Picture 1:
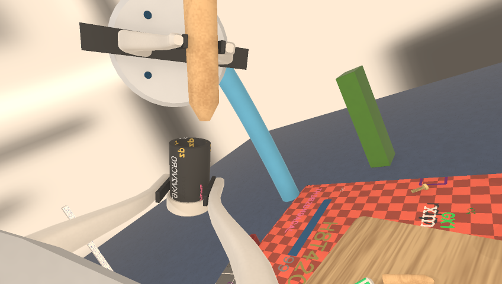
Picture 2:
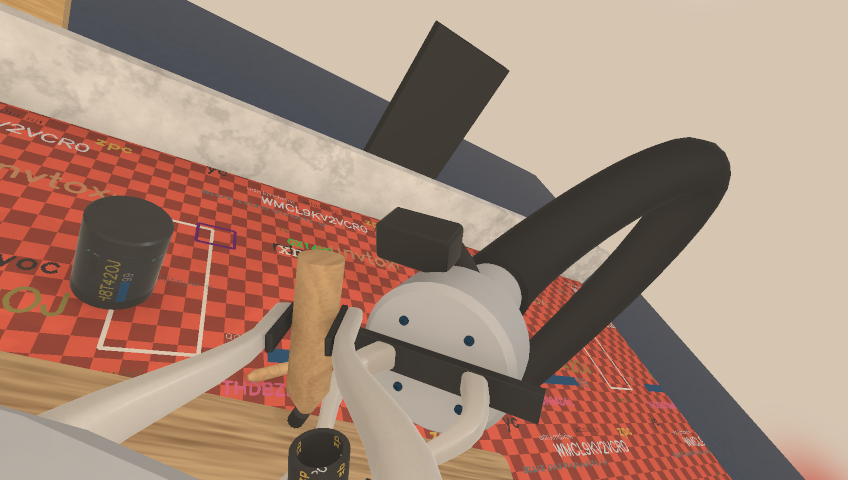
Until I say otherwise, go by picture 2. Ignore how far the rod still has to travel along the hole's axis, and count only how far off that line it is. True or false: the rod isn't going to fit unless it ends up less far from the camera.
True
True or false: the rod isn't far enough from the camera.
False
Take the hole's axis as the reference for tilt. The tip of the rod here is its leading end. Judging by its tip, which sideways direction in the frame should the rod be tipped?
Right
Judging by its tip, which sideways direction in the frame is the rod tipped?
Left
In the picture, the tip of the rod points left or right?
left
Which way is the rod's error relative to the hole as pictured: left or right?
Left
